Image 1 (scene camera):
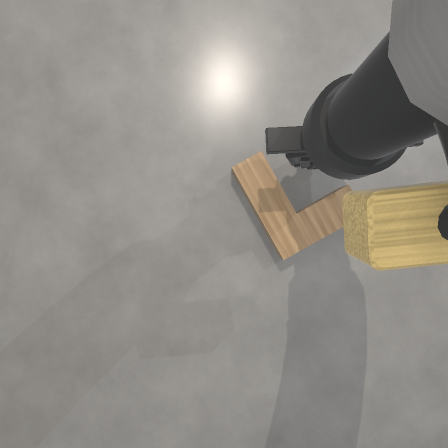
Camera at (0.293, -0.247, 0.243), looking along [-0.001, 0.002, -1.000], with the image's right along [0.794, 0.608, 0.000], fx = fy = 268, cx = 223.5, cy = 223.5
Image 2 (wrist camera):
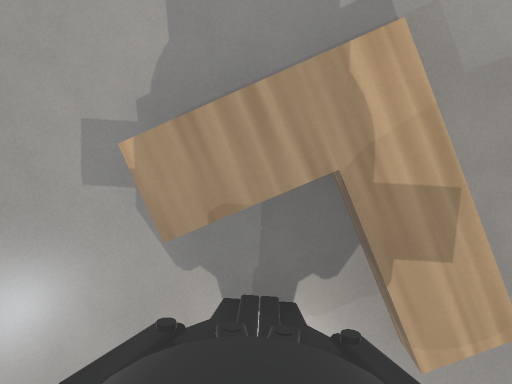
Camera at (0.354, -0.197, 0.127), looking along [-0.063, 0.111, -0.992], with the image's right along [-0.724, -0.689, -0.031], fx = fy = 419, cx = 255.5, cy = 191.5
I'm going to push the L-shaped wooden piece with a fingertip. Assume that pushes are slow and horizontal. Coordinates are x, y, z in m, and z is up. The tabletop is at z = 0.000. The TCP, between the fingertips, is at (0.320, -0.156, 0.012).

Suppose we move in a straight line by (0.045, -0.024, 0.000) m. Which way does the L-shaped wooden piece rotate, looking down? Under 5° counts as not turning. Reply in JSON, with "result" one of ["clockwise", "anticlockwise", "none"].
{"result": "clockwise"}

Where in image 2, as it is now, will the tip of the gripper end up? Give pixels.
(199, 154)
